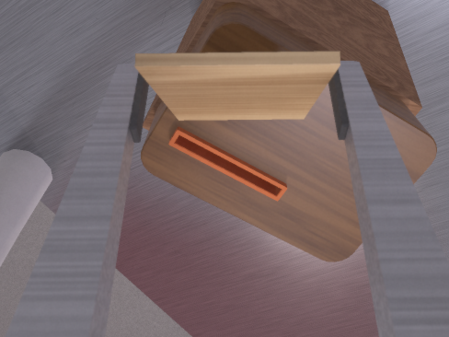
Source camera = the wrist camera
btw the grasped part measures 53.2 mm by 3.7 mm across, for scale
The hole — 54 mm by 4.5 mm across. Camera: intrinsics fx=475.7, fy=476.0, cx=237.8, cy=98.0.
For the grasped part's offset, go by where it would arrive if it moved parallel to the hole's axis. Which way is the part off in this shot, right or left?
It's off to the right.
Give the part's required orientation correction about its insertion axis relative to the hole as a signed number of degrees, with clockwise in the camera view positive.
32.1°
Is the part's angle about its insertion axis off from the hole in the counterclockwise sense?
Yes.
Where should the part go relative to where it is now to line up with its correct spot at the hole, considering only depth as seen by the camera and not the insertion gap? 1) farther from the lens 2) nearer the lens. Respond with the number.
1
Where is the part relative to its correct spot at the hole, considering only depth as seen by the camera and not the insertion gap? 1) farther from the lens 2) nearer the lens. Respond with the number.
2
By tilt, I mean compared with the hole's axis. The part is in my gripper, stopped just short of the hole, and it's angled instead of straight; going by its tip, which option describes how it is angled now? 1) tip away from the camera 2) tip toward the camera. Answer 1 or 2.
1
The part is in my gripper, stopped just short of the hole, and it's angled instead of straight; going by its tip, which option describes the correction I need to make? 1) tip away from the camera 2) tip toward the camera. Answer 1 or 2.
2
